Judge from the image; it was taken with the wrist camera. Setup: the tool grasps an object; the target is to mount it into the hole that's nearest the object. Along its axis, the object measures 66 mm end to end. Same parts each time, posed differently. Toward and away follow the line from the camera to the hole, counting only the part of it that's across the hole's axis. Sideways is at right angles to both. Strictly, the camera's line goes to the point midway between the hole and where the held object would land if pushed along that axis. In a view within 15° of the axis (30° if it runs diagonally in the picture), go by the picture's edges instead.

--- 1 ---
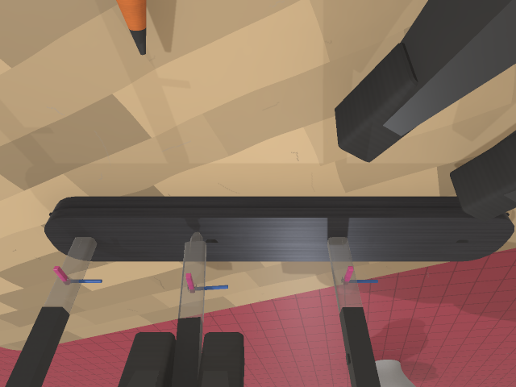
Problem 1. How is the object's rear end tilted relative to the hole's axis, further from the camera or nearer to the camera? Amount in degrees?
Nearer, 1°
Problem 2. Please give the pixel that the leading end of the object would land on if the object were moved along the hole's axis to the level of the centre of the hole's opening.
(196, 231)
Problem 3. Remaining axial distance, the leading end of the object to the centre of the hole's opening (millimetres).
0 mm

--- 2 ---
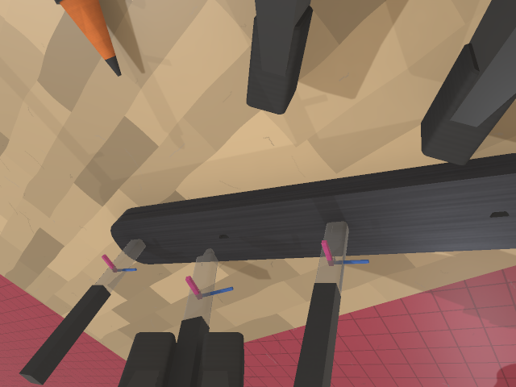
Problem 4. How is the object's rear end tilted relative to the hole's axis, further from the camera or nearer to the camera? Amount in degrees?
Nearer, 11°
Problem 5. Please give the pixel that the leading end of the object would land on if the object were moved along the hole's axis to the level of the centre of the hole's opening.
(220, 229)
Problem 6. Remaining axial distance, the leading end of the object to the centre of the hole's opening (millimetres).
10 mm

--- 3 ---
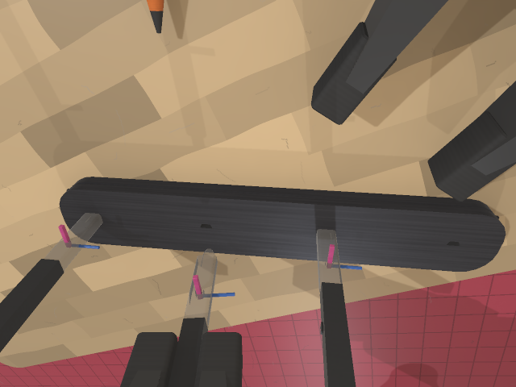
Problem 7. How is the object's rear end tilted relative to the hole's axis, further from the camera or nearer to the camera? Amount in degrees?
Nearer, 2°
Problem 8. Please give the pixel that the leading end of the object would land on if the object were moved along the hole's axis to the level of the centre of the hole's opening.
(214, 233)
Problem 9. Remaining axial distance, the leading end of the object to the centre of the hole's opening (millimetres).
9 mm

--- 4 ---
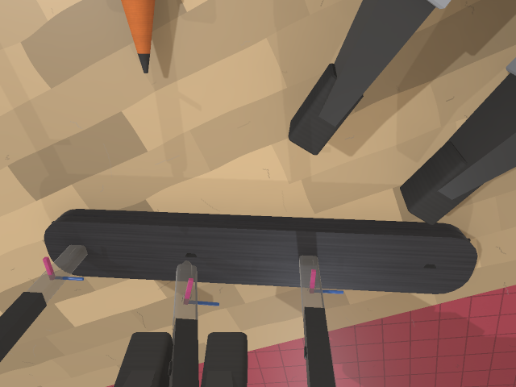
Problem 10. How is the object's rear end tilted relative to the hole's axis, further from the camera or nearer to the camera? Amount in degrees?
Nearer, 8°
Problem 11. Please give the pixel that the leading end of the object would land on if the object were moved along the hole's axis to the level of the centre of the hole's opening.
(190, 251)
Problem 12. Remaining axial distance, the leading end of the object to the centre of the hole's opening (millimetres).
6 mm

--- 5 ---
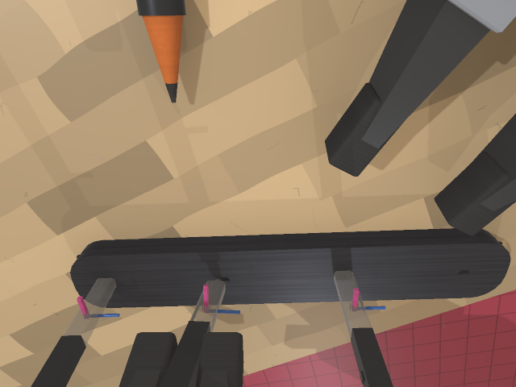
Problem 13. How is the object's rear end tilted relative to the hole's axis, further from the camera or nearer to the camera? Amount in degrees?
Nearer, 16°
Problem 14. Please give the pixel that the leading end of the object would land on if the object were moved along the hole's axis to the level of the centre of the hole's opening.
(218, 279)
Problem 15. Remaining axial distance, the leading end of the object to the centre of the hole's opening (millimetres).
0 mm

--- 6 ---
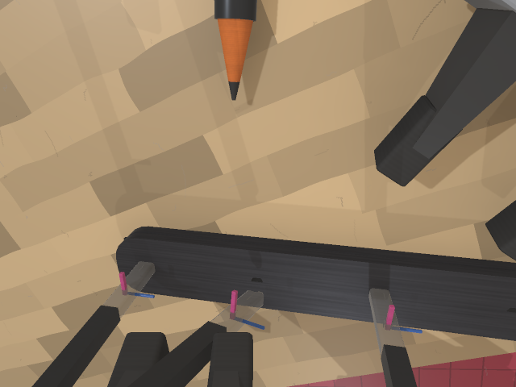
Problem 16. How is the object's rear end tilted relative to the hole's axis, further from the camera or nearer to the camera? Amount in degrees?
Nearer, 13°
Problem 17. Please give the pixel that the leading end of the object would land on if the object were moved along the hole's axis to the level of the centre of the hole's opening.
(262, 284)
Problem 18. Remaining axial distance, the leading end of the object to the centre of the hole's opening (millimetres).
5 mm
